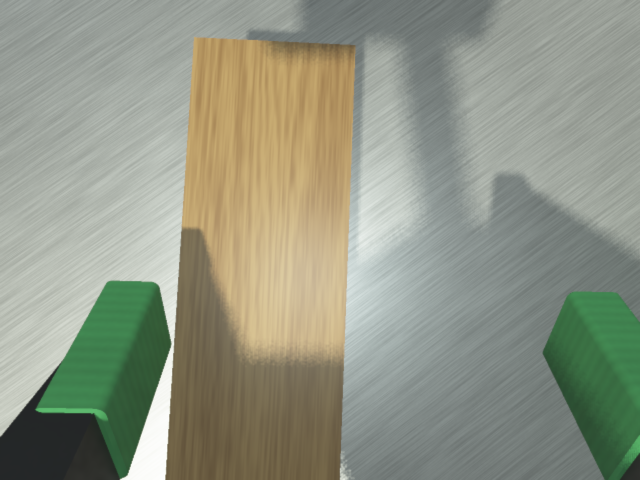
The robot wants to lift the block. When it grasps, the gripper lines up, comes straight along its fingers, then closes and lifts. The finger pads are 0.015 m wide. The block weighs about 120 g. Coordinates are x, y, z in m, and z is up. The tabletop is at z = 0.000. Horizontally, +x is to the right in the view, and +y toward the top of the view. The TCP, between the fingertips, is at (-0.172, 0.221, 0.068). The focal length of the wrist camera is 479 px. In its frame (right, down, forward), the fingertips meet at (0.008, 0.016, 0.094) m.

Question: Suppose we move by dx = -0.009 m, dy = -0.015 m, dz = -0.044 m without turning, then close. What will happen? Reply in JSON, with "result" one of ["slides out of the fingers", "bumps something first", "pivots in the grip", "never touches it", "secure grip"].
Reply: {"result": "secure grip"}
